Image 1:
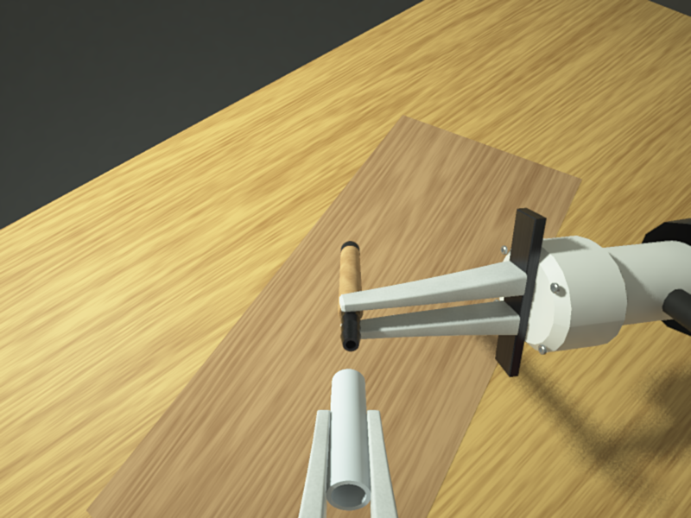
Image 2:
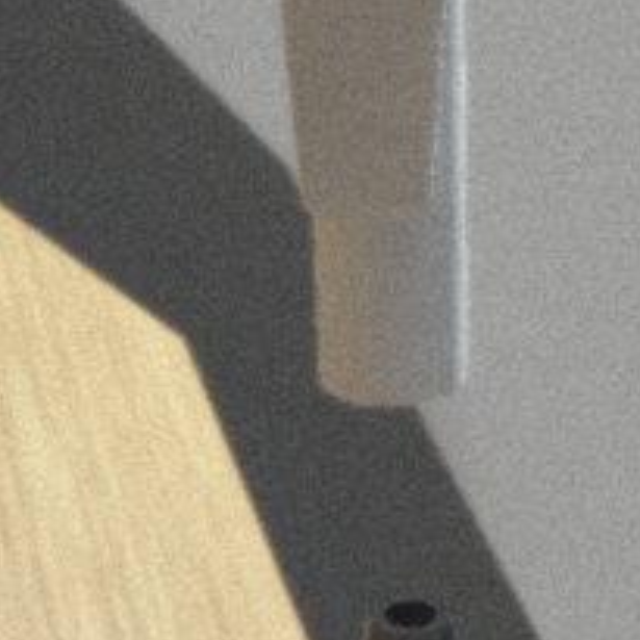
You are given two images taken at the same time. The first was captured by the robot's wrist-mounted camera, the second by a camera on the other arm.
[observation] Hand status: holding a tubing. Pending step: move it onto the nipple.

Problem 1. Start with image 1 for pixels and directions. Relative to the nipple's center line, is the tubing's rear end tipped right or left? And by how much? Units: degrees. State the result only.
0°

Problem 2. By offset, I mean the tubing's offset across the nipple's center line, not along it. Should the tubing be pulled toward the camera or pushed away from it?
pulled

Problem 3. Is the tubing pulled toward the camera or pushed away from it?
pushed

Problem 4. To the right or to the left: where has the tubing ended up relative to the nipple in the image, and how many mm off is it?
To the left, 1 mm

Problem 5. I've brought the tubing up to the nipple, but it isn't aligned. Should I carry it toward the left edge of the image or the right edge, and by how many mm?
The right edge, 1 mm

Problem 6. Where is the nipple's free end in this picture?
[350, 344]

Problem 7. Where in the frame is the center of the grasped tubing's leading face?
[348, 381]

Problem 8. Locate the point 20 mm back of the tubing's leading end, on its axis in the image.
[348, 422]

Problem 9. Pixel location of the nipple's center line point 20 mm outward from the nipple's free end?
[351, 375]

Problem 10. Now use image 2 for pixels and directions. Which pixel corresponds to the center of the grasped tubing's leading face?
[393, 379]

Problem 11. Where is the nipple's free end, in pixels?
[410, 614]

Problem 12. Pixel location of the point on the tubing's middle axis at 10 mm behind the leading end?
[390, 269]

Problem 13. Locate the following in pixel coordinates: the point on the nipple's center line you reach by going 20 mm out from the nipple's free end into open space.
[407, 405]

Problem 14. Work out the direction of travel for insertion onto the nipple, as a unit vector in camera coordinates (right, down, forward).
[0.01, 0.97, 0.25]

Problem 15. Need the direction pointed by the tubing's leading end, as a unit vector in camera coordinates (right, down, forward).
[0.02, 0.97, 0.25]

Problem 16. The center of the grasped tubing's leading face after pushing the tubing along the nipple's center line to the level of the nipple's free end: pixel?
[396, 608]

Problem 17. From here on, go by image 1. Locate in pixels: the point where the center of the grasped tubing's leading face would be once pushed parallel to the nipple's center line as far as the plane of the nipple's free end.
[348, 347]

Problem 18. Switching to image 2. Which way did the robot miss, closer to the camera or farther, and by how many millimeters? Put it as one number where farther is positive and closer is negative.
+1 mm

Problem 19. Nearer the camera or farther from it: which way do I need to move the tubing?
Nearer the camera.
